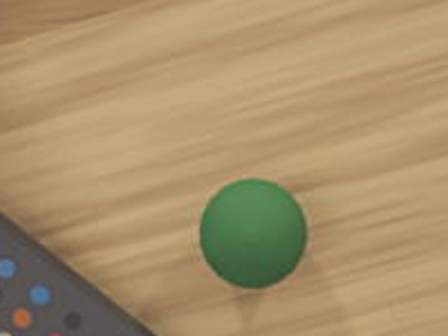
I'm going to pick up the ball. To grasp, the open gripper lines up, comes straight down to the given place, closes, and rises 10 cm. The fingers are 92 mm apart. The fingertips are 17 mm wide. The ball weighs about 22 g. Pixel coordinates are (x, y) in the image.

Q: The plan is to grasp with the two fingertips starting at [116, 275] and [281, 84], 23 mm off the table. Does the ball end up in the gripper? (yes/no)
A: no
